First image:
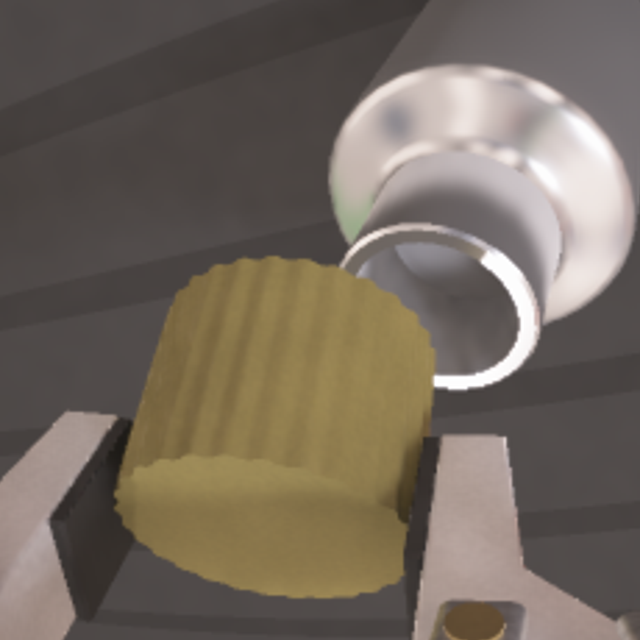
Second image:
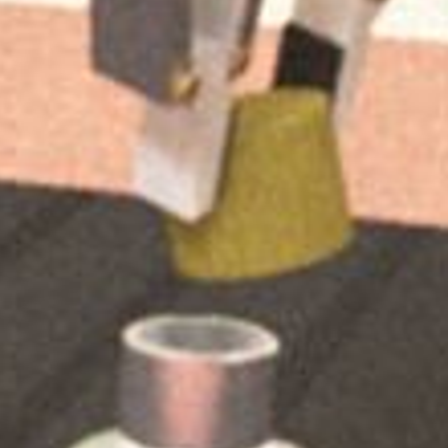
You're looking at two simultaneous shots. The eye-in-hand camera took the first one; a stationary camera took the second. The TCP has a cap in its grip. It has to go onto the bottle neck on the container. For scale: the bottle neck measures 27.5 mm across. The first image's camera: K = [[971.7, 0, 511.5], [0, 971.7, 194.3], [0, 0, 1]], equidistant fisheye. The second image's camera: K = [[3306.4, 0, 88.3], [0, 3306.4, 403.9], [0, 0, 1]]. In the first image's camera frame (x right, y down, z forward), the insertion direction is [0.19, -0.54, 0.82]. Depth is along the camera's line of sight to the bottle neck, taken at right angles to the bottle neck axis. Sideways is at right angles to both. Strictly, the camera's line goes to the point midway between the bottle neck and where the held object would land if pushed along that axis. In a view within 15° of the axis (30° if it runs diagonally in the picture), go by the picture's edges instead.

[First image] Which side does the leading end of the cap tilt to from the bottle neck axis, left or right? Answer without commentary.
Left
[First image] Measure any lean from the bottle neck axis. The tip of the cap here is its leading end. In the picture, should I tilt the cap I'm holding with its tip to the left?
No
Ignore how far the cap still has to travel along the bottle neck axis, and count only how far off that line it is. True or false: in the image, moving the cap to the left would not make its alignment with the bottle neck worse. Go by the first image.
False
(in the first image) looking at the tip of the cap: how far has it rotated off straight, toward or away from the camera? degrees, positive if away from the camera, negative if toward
-5.5°
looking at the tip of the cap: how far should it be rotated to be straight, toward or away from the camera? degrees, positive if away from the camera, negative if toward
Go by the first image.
+5.5°
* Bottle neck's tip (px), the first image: [434, 313]
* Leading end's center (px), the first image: [299, 350]
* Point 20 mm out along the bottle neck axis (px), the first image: [391, 423]
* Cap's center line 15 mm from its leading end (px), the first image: [279, 457]
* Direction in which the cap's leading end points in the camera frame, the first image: [0.02, -0.68, 0.73]
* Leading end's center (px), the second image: [264, 248]
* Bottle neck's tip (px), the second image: [200, 336]
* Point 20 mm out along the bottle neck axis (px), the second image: [206, 227]
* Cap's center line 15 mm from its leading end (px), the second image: [249, 168]
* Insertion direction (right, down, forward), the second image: [-0.04, 0.96, 0.29]
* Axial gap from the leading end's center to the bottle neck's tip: 15 mm
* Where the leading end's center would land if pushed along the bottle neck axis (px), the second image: [259, 327]
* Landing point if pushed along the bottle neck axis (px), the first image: [340, 275]
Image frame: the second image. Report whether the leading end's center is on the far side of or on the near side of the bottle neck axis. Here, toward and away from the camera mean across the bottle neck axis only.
Far side
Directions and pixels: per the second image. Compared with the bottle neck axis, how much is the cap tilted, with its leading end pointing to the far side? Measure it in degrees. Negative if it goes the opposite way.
2.7
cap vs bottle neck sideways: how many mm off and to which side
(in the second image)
10 mm, right
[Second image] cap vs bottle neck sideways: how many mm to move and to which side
10 mm, left
